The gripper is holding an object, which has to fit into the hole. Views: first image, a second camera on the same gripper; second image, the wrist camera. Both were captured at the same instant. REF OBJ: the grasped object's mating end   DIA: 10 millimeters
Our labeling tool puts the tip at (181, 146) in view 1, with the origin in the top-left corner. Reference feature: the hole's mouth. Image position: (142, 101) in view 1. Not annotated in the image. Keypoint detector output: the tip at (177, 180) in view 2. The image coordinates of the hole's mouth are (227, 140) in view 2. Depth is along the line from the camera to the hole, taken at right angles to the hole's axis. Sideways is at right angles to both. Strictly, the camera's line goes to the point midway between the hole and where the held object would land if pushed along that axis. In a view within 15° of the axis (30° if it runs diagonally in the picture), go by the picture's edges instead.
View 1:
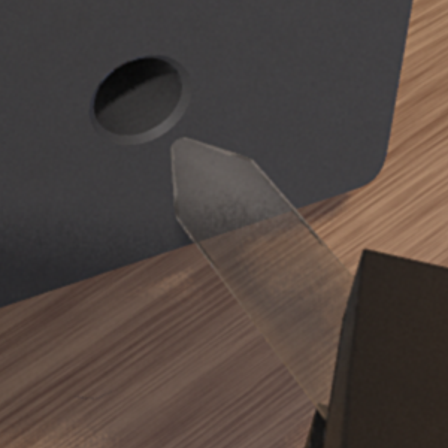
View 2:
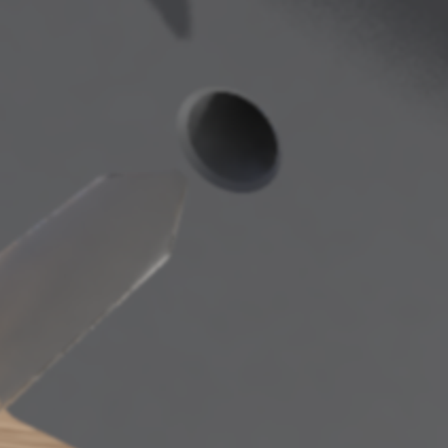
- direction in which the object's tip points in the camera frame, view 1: [-0.61, -0.54, 0.58]
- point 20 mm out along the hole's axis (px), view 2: (123, 229)
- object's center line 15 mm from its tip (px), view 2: (91, 252)
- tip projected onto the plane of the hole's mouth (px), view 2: (225, 139)
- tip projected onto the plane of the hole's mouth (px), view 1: (144, 100)
